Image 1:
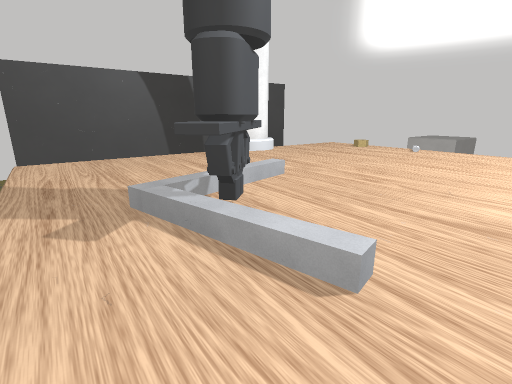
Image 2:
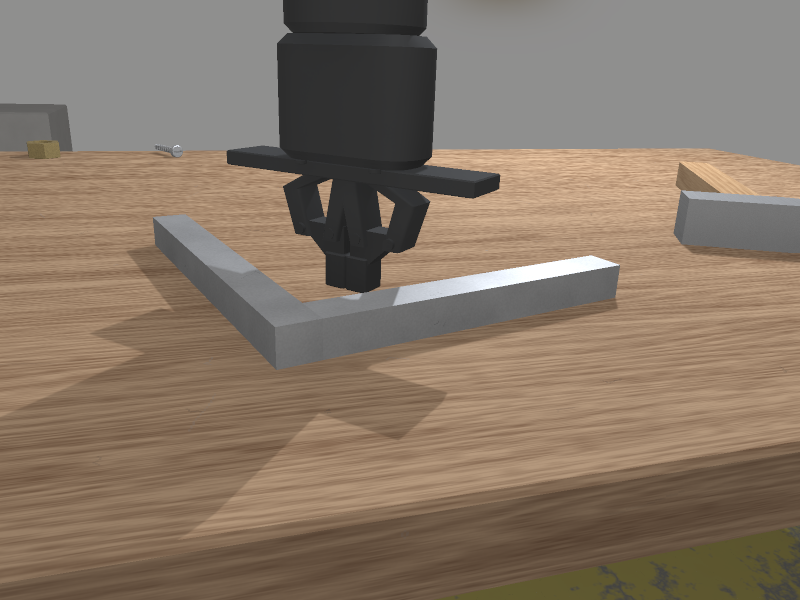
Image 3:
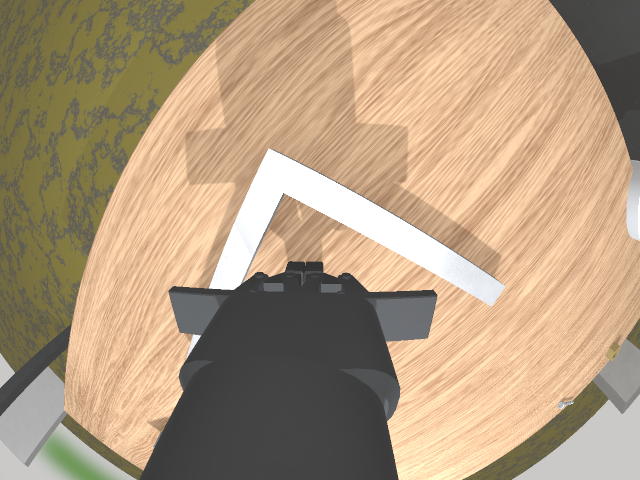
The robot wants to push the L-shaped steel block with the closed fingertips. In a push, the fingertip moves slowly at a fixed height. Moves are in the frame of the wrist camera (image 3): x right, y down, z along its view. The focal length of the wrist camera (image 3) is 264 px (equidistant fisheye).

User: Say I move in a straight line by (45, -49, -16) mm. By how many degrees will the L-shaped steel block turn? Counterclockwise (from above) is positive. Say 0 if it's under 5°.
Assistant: 0

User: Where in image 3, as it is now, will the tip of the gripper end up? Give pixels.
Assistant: (388, 181)

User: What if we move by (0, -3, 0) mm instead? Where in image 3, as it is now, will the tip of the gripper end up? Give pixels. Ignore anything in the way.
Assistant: (305, 267)
